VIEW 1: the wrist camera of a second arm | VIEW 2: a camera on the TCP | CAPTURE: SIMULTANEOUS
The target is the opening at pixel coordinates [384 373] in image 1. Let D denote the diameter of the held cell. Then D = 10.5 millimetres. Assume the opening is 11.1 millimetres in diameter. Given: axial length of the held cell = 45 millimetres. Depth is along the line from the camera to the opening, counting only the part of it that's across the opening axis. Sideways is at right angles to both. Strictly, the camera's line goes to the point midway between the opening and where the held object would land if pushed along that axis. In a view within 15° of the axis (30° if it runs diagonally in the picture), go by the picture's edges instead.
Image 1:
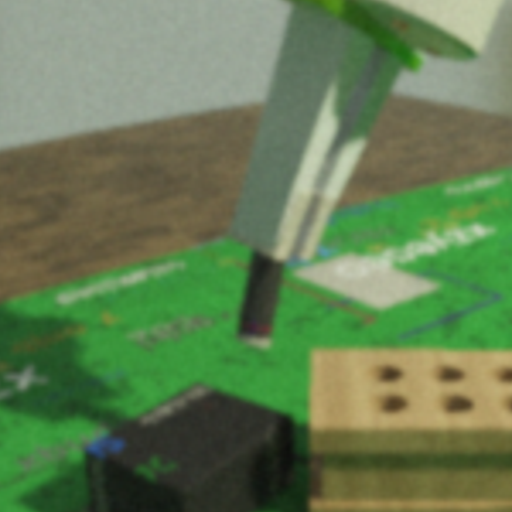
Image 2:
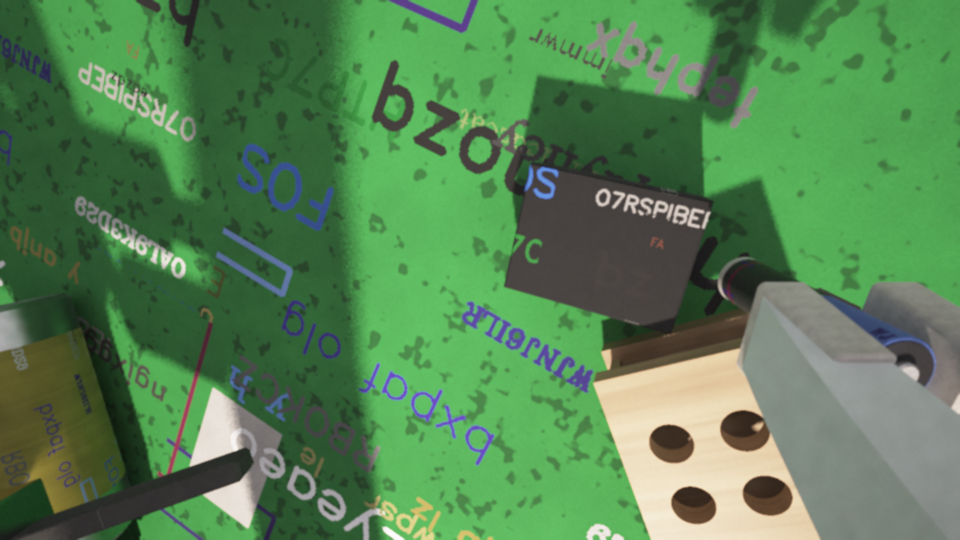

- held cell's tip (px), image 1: (252, 342)
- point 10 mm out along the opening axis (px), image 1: (385, 341)
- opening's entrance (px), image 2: (744, 431)
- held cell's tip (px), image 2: (740, 279)
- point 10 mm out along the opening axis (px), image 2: (752, 452)
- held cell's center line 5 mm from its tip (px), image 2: (752, 285)
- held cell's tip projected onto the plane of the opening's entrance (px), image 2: (736, 274)
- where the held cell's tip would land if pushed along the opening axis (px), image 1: (252, 357)
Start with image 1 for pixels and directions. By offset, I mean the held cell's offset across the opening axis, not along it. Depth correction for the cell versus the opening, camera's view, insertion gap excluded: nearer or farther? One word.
nearer
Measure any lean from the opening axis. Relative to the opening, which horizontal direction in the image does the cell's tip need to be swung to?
Right
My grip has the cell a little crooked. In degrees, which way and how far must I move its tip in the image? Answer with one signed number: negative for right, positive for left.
-11°
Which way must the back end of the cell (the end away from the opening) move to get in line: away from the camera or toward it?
Toward it
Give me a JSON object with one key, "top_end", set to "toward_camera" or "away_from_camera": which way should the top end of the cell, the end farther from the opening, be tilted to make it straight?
{"top_end": "toward_camera"}
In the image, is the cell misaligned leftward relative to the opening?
Yes
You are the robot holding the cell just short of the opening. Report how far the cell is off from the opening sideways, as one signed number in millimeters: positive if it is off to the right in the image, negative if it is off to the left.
-38.2 mm
